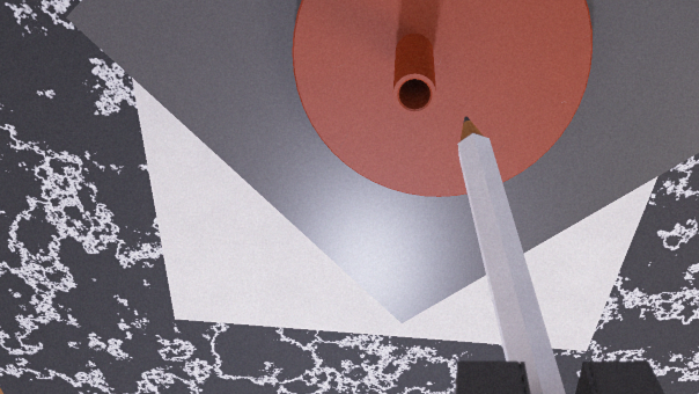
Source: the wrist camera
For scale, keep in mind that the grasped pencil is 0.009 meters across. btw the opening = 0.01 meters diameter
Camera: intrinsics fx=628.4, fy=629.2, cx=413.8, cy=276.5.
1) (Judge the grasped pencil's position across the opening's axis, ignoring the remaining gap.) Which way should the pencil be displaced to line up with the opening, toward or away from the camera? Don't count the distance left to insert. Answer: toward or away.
away
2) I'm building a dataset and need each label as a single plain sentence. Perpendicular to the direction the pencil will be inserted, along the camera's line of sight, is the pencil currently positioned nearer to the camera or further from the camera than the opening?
It is positioned nearer to the camera.
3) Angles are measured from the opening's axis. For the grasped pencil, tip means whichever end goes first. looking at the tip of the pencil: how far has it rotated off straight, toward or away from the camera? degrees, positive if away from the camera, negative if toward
-7°
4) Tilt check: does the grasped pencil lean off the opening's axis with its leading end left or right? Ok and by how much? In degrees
4° left
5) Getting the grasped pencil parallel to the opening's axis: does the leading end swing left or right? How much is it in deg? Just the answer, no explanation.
4° right
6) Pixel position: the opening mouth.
[414, 95]
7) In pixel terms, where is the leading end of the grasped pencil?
[466, 117]
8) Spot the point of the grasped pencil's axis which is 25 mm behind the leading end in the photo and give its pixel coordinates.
[481, 174]
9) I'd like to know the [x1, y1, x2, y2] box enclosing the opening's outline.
[398, 79, 430, 109]
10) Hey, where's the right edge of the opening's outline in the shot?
[430, 93]
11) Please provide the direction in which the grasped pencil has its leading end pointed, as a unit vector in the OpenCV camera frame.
[-0.09, -0.72, 0.69]
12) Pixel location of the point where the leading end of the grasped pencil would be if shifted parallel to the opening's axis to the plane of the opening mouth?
[458, 69]
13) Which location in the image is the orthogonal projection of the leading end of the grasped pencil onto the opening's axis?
[415, 146]
